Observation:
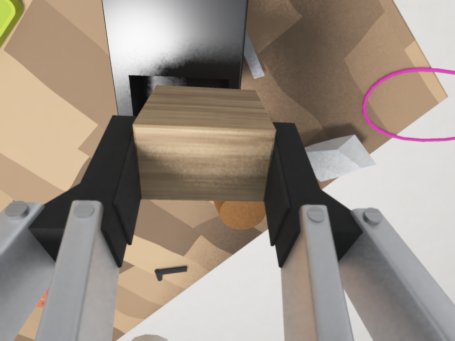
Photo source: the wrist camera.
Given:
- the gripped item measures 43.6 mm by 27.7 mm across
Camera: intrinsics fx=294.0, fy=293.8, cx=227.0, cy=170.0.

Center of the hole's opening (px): (180, 109)
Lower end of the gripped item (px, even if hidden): (205, 116)
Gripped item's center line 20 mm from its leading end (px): (205, 133)
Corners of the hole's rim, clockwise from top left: (128, 74), (229, 79), (225, 138), (135, 136)
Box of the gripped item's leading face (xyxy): [158, 86, 253, 143]
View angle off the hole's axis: 21°
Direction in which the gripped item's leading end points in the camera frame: [-0.06, -0.50, 0.86]
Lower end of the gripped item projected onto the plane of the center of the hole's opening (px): (205, 105)

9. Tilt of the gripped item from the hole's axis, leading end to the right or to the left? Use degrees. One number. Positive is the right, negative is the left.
1

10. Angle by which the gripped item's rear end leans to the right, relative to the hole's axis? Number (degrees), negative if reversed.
-1

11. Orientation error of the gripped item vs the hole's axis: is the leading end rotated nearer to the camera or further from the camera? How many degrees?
Further, 2°

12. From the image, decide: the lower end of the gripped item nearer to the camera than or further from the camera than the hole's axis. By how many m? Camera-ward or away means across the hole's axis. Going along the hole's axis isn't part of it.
Nearer, 0.003 m

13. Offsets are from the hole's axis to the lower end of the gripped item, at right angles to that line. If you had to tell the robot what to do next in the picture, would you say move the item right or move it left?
I'd say move it left.

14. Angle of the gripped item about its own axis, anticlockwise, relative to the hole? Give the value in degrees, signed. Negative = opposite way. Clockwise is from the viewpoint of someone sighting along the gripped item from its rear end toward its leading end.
0

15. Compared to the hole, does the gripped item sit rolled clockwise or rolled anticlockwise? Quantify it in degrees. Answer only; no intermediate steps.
0°
